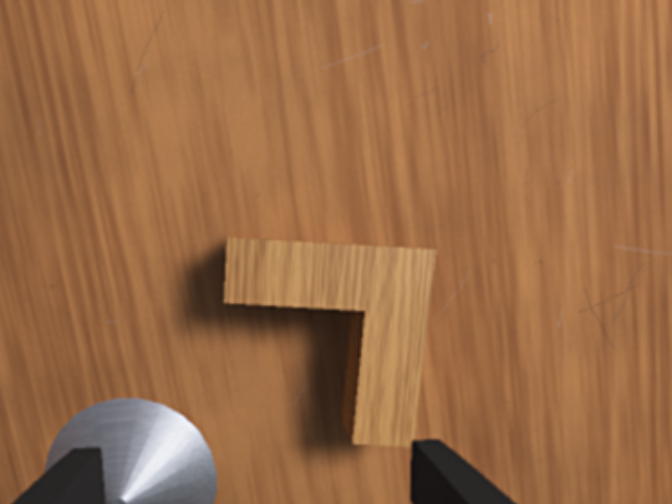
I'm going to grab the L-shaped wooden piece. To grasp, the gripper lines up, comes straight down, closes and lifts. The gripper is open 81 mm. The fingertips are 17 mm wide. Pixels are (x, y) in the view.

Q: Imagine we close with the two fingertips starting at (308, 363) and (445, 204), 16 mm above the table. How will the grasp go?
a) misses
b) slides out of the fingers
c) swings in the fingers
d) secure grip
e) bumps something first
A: d
